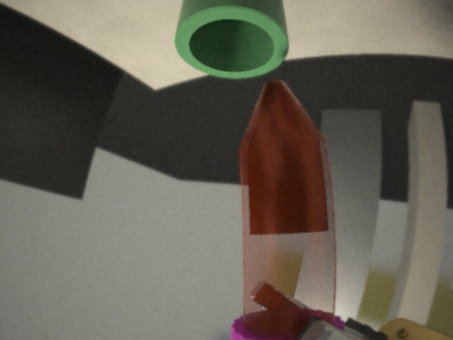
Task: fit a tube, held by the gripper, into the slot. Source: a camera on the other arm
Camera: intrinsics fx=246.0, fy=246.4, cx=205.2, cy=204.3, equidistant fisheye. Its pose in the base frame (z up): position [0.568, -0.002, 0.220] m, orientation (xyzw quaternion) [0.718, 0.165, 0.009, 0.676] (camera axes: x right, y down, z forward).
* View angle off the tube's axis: 55 degrees
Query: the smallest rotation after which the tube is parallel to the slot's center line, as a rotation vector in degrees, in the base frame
[5, -4, -1]
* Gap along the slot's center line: 1.02 cm
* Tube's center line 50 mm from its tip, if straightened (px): (262, 322)
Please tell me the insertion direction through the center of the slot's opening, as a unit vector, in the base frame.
[-0.13, -0.02, -0.99]
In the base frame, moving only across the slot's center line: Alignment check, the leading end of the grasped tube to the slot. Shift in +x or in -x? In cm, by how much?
-x, 0.89 cm
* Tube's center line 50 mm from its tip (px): (288, 327)
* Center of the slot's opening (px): (231, 48)
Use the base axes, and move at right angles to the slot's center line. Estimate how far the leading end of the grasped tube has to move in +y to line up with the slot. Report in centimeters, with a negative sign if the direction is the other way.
-0.37
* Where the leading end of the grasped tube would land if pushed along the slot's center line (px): (272, 50)
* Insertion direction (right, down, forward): [0.08, -0.99, 0.08]
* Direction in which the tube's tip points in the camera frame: [-0.01, -0.99, 0.15]
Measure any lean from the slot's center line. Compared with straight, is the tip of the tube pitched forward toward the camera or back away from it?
The tip is pitched back away from the camera.
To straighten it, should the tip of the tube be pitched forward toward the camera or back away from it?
The tip should be pitched forward toward the camera.
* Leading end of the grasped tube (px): (274, 84)
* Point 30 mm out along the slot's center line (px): (225, 168)
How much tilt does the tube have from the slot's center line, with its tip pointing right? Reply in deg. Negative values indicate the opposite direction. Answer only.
-6
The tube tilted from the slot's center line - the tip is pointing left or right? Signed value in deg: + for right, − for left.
-6
